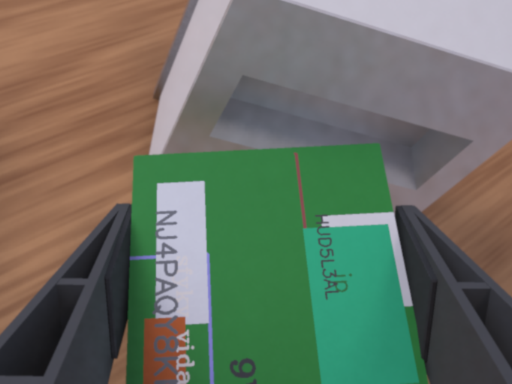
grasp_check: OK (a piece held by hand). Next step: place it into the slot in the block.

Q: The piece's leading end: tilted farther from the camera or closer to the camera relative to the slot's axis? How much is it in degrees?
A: 7 deg closer
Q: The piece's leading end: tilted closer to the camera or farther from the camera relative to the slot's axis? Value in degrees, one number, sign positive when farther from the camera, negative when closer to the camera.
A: -7
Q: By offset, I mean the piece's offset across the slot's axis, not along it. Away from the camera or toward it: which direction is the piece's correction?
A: Away from the camera.
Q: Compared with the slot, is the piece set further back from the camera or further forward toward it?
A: Further forward
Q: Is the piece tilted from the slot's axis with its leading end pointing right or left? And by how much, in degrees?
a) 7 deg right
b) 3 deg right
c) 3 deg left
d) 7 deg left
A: d
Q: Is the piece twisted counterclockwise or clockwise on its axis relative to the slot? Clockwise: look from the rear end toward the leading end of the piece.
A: Counterclockwise
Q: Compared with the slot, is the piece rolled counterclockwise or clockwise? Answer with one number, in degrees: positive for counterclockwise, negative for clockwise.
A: 19
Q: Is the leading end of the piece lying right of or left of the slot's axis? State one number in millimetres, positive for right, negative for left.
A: -18.8
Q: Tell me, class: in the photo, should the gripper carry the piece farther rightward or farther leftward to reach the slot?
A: It should carry it farther rightward.
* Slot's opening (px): [338, 138]
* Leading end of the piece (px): [255, 168]
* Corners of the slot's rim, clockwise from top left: [242, 74], [473, 140], [416, 190], [209, 136]
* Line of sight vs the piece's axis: 63 deg
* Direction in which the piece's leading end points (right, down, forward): [-0.05, -0.85, 0.53]
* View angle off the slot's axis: 54 deg
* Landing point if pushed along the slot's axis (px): [259, 117]
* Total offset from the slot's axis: 20.4 mm
